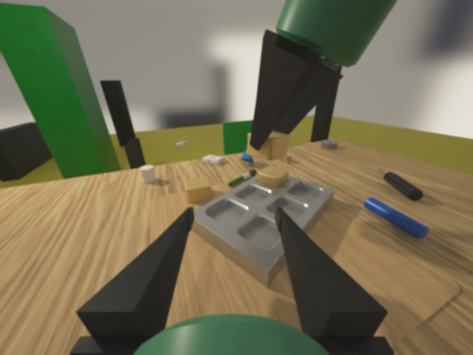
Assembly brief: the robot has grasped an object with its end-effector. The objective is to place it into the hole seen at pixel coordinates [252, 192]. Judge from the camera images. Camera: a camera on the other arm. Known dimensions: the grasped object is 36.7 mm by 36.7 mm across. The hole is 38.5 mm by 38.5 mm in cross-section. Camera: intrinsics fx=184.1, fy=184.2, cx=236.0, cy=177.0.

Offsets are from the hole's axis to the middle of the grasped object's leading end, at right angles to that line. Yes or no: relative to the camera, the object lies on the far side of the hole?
No
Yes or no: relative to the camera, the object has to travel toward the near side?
No
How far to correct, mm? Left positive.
15.6 mm
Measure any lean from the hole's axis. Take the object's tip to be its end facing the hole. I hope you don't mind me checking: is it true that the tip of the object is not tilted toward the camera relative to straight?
No
